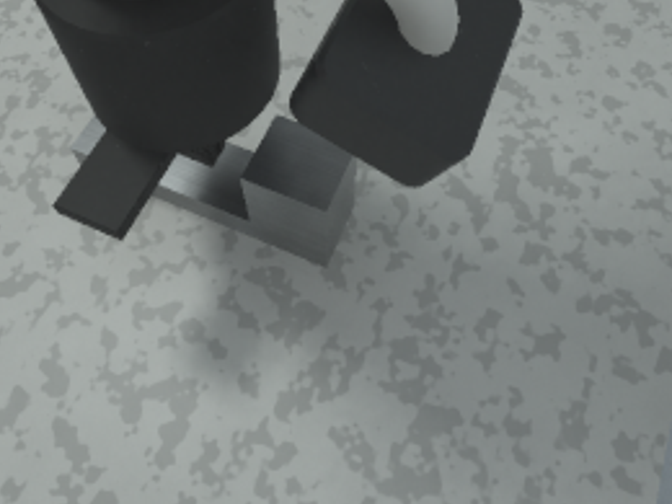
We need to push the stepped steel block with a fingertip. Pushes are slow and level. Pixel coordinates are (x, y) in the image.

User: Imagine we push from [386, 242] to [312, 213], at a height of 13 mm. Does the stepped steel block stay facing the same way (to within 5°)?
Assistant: Yes
